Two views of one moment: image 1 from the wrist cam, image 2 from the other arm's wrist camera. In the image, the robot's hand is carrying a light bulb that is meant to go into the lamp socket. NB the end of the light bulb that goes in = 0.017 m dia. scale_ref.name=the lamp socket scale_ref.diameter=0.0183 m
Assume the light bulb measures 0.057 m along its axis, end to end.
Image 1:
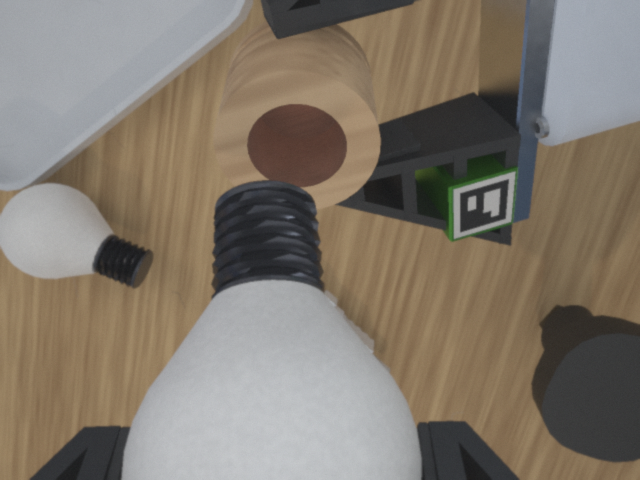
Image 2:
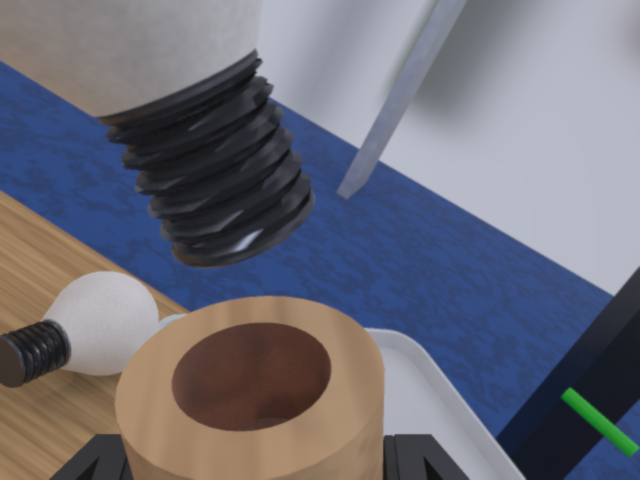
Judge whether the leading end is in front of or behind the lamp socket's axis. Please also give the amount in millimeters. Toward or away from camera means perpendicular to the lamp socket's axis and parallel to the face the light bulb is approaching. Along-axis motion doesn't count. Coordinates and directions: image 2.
Behind, 4.6 mm

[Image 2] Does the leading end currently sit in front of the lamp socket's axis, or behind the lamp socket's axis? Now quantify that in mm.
Behind, 4.6 mm

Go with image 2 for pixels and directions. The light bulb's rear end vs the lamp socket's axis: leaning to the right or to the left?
Left

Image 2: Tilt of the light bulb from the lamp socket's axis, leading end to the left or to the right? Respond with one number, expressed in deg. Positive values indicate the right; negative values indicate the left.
17

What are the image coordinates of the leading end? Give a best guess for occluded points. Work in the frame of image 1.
[265, 207]

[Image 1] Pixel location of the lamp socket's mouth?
[297, 148]

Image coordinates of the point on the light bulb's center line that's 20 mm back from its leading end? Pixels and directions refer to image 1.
[269, 324]

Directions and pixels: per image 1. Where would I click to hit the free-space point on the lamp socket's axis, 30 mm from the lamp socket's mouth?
[292, 267]

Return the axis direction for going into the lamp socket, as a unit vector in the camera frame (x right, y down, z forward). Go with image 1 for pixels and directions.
[0.00, -0.69, 0.72]

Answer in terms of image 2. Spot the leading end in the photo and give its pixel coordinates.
[246, 225]

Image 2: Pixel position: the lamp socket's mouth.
[252, 370]

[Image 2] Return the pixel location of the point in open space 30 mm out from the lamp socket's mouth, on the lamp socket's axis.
[220, 112]

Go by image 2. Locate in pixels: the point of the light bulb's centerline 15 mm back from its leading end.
[184, 96]

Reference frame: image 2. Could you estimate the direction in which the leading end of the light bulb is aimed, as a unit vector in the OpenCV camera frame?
[0.34, 0.82, 0.47]

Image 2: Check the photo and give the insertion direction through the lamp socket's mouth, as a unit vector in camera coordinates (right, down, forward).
[0.04, 0.88, 0.47]

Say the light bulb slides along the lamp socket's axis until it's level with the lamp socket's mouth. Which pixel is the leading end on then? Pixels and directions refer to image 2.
[259, 343]

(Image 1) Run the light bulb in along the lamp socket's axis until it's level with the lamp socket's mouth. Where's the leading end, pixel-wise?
[271, 150]
